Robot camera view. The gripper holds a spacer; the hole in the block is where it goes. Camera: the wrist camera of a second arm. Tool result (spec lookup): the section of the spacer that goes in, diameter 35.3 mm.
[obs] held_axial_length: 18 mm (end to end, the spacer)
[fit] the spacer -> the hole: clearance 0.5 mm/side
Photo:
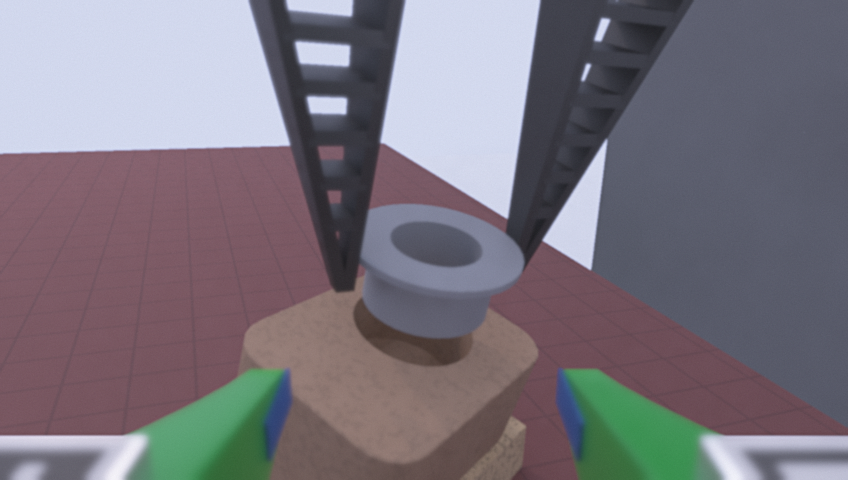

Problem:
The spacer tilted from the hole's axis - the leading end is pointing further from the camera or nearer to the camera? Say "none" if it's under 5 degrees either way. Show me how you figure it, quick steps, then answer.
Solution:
Leading end at [424, 299]
10 mm back along its center line: [431, 269]
If it were straight, that would be at [434, 270]
The difference has a component of 0.0 px nearer to the camera
At about 1.8 px/mm, that's 0.0 / 1.8 = 0.0 mm
Its tail end leans asin(0.0 / 10) = 0° that way
So: none
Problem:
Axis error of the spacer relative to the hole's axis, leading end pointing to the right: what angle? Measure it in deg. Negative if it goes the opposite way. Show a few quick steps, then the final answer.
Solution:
Leading end at [424, 299]
10 mm back along its center line: [431, 269]
If it were straight, that would be at [434, 270]
The difference has a component of 3.7 px to the left
At about 3.65 px/mm, that's 3.7 / 3.65 = 1.0 mm
Its tail end leans asin(1.0 / 10) = 6° that way, so its leading end points to the right
So: +6
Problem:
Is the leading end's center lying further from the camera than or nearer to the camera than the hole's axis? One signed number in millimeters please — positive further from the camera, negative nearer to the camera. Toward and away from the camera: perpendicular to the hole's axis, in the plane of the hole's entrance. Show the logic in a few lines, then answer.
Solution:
Leading end at [424, 299], hole at [413, 324]
Gap along the axis ≈ 11.1 mm
Pushed straight in, it lands at [414, 330]
Its miss has a component of 5.8 px nearer to the camera
Scale that way ≈ 1.98 px/mm
Offset = 5.8 / 1.98 = 2.9 mm
So: -2.9
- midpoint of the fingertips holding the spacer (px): [432, 278]
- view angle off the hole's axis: 55 degrees
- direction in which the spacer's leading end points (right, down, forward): [-0.17, 0.87, 0.45]
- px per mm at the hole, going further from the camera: 2.0
